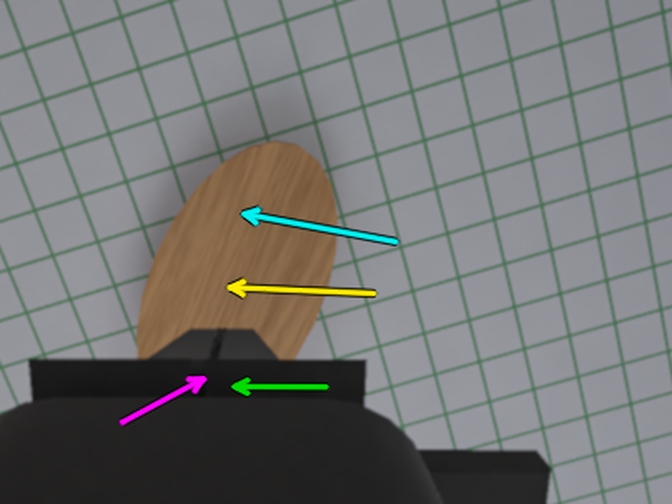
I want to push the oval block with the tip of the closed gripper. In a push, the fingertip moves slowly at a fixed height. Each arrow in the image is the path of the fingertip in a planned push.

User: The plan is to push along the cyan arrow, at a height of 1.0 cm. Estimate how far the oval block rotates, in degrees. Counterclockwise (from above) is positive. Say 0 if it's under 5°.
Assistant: 29
